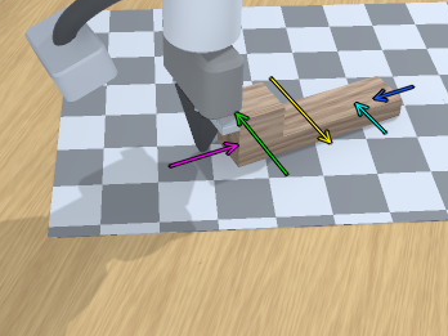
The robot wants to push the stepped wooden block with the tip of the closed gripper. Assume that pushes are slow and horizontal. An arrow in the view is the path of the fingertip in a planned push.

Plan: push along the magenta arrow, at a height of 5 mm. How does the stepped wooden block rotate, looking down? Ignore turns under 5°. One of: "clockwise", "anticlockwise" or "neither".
neither
